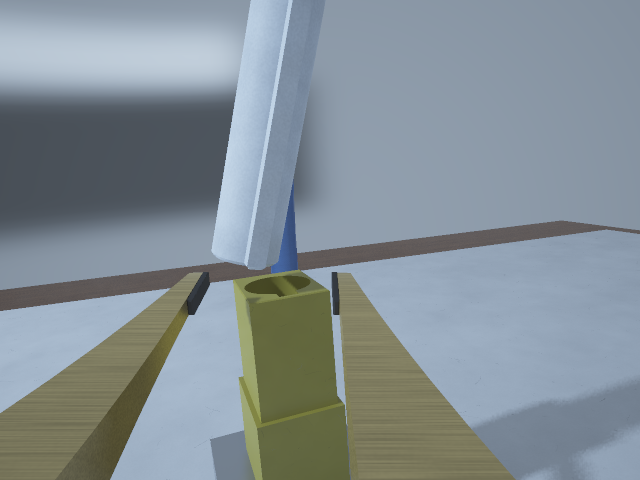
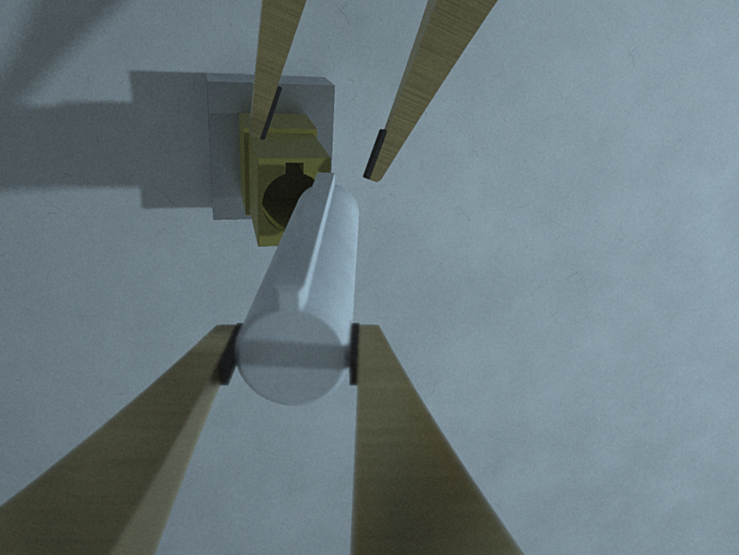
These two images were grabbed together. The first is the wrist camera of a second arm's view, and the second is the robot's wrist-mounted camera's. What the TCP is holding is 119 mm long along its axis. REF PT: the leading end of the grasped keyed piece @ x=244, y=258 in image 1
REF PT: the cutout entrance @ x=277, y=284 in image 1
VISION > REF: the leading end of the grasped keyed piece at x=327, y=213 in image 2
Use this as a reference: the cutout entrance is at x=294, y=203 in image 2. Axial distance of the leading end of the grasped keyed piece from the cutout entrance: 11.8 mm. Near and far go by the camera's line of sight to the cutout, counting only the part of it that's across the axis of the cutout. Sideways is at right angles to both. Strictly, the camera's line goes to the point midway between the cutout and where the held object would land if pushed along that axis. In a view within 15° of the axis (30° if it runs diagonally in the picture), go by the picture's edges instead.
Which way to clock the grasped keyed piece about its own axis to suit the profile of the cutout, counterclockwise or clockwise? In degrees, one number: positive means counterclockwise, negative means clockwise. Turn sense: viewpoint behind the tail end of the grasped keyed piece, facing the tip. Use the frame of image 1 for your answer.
-3
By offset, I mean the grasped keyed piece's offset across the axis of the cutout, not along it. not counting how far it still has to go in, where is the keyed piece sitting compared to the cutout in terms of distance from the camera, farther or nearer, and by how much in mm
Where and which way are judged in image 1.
nearer, 1.8 mm
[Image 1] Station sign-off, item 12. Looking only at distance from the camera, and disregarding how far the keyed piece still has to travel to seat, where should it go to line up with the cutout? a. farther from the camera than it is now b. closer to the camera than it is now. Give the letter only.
a
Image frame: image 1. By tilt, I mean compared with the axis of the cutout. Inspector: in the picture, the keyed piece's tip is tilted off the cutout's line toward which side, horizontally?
Left
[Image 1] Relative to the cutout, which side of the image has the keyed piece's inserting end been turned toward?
Left
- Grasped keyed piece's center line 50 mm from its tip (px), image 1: x=267, y=123
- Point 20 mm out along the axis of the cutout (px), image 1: x=272, y=233
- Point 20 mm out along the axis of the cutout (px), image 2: x=301, y=220
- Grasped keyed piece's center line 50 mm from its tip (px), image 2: x=317, y=254
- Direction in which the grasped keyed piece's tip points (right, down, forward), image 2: [0.00, -0.36, 0.93]
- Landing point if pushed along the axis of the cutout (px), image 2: x=322, y=203
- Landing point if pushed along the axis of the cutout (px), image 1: x=248, y=288
